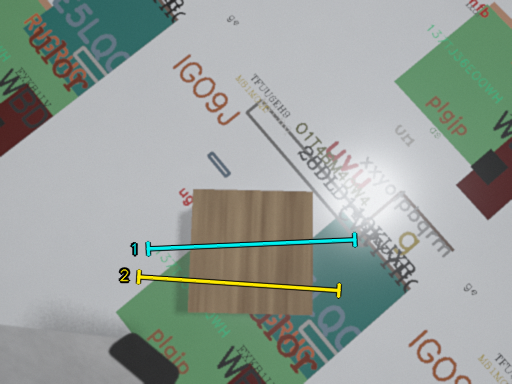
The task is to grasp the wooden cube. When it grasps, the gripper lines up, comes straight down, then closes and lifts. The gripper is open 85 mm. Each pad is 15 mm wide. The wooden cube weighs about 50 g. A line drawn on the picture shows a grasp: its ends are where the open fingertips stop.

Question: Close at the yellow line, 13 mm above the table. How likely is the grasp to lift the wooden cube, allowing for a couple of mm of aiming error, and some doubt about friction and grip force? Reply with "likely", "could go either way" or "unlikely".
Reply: likely
